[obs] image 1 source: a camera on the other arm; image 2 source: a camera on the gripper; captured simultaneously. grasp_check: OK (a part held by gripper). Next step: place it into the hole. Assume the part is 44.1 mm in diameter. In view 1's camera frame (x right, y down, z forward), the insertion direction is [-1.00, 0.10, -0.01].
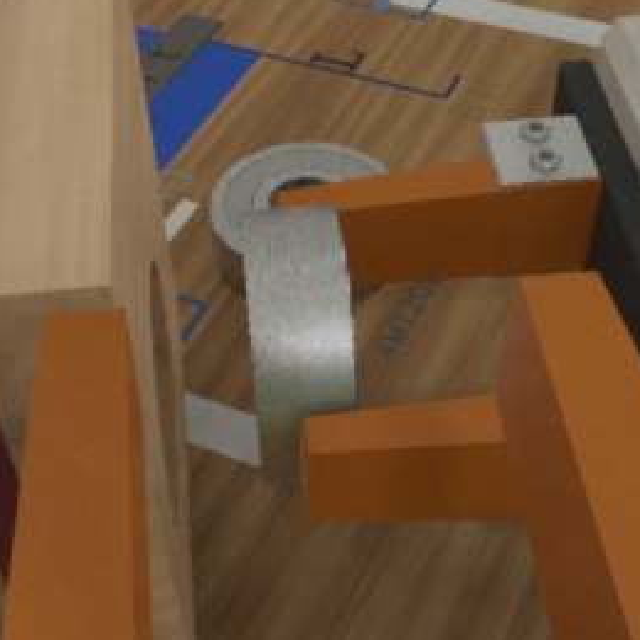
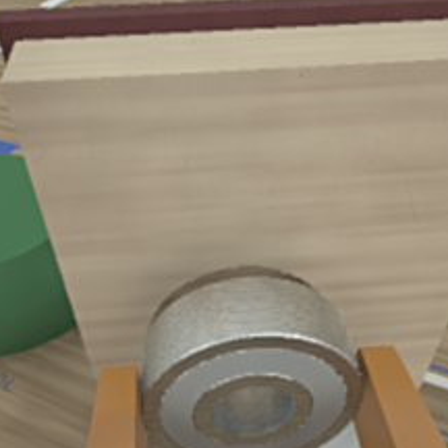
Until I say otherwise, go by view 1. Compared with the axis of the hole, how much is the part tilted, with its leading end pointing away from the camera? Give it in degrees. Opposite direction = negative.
-0.3
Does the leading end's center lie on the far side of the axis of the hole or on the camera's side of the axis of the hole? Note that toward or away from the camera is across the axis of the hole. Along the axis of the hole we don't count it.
camera's side
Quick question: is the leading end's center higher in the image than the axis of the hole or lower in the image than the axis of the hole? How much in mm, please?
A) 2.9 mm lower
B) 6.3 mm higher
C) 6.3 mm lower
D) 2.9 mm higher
B
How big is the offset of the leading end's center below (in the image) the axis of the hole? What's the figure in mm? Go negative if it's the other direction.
-6.3
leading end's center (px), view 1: [251, 351]
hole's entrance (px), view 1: [168, 398]
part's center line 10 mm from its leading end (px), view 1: [313, 345]
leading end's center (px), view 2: [244, 358]
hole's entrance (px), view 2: [240, 342]
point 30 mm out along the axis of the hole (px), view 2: [255, 443]
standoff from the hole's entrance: 14.5 mm
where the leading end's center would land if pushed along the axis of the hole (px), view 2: [237, 312]
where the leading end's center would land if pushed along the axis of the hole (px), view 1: [160, 359]
